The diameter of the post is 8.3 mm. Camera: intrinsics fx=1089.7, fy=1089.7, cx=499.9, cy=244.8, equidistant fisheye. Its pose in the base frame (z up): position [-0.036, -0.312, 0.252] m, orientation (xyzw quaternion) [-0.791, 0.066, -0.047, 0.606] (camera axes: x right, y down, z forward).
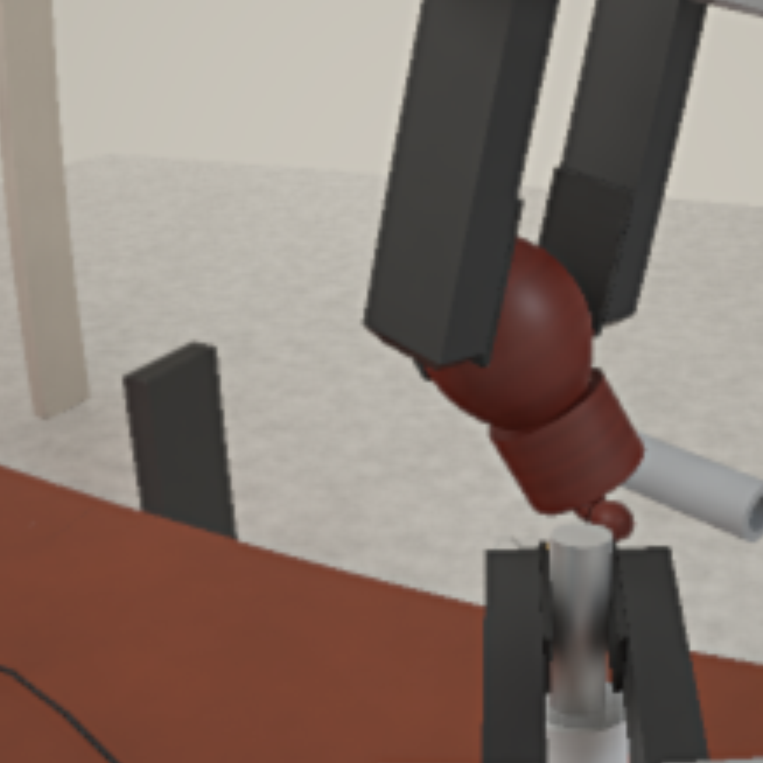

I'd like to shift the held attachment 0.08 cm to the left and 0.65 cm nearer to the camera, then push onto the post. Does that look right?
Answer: Not yet. That move goes the wrong way. Tilt the held attachment's rear end 28.9° to the right and 5.4° further from the camera, pivoting on its leading end. Shift the held attachment 0.08 cm to the left and 0.65 cm further from the camera. Then guide it straight on.

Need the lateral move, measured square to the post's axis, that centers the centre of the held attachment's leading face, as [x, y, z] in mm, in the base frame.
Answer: [0.8, 6.5, -0.8]

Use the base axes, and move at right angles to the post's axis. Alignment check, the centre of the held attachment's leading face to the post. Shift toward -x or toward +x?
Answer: +x

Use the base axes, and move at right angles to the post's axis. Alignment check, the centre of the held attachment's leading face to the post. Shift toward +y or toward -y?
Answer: +y

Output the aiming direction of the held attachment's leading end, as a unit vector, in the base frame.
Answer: [0.47, -0.14, -0.87]

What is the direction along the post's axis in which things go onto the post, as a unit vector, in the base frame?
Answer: [-0.03, -0.12, -0.99]
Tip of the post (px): (581, 534)
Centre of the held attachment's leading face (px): (588, 477)
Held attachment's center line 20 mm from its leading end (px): (510, 344)
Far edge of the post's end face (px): (581, 523)
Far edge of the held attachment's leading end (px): (586, 452)
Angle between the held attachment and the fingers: 40.9°
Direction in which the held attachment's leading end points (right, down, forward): [0.49, 0.86, 0.16]
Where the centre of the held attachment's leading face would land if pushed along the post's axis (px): (586, 554)
